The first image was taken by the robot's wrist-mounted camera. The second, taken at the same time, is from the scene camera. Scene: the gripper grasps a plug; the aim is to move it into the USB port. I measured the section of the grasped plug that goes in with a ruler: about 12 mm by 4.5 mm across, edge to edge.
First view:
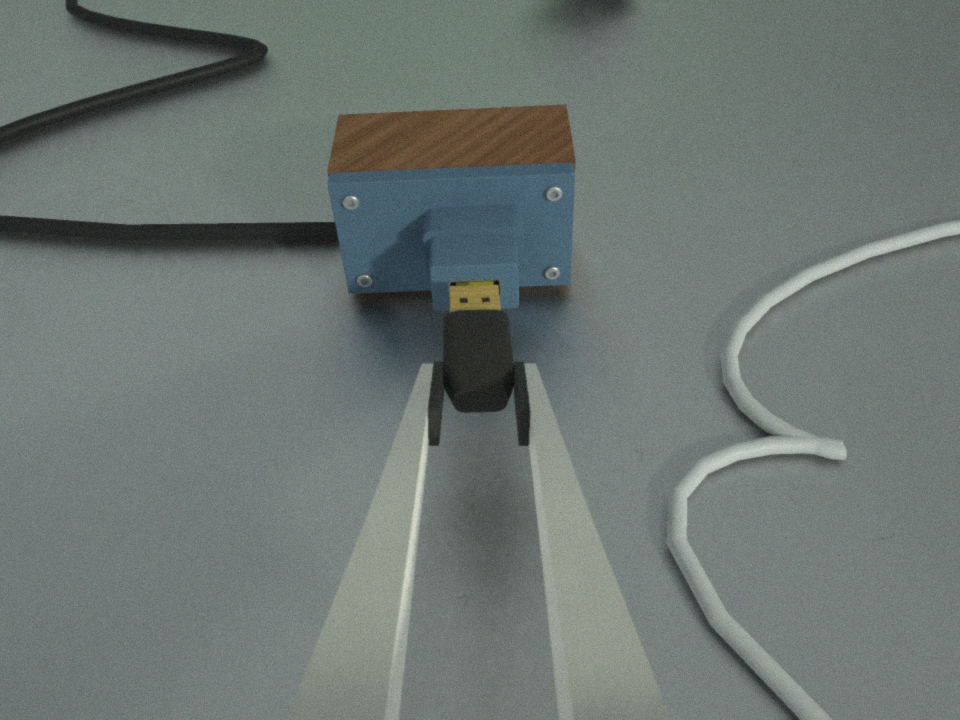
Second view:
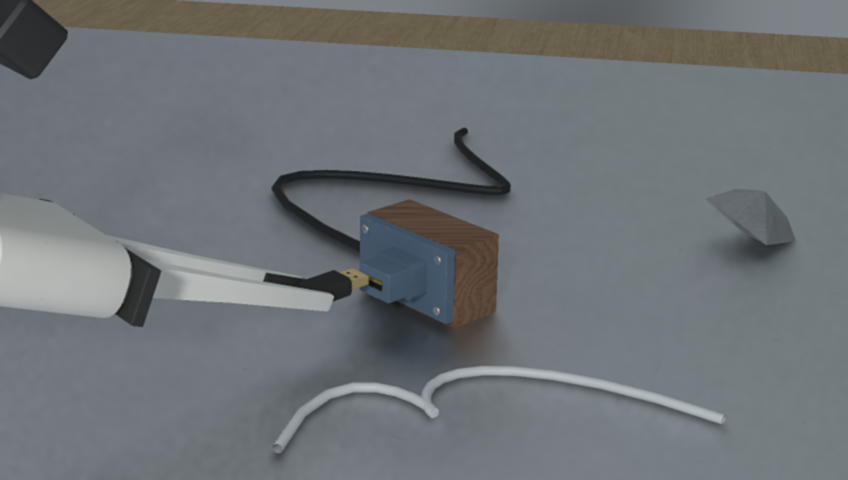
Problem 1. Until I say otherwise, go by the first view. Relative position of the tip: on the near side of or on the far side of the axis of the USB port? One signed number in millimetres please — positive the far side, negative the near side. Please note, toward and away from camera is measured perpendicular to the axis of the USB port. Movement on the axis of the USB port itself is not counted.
-6.0
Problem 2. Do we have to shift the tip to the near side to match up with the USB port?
no
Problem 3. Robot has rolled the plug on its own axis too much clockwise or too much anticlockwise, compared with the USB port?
clockwise
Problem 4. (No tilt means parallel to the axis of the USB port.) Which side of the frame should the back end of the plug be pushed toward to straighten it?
Left
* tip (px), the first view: [473, 291]
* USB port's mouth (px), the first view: [475, 288]
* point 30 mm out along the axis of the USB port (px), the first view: [476, 372]
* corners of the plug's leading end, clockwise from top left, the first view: [449, 285], [498, 284], [498, 298], [449, 299]
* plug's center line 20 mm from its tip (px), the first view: [477, 348]
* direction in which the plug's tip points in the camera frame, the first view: [-0.04, -0.70, 0.72]
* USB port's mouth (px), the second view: [373, 283]
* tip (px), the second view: [360, 276]
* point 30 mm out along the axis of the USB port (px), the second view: [325, 299]
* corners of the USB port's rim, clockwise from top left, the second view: [365, 274], [382, 282], [382, 291], [365, 283]
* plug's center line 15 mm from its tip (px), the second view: [337, 284]
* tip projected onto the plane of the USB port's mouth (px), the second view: [373, 271]
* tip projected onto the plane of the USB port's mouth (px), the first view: [473, 270]
